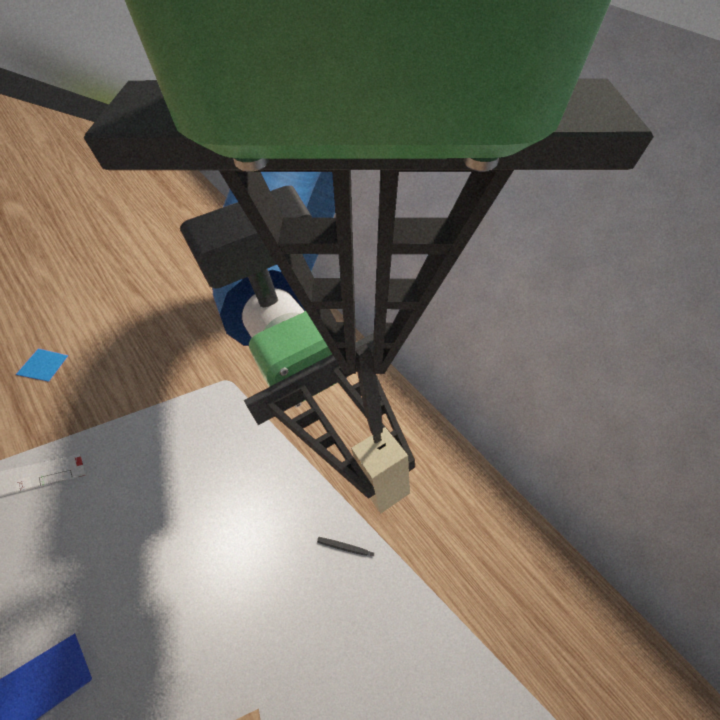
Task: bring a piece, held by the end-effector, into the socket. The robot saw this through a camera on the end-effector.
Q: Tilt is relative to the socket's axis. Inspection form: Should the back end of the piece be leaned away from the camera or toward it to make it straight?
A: The back end should be leaned 2° away from the camera.
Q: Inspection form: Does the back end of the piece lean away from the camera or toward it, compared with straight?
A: The back end leans 2° toward the camera.
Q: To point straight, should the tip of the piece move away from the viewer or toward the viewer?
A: toward
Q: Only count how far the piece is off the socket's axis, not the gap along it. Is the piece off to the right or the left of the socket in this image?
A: The left
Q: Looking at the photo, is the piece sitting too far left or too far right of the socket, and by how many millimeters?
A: Too far left, 1.3 mm
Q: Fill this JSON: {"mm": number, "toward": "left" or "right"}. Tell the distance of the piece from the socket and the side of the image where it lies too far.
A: {"mm": 1.3, "toward": "left"}
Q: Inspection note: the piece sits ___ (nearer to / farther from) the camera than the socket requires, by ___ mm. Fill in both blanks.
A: Farther from, 3.0 mm
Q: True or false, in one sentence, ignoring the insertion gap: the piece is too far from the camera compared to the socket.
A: True, it is too far from the camera.
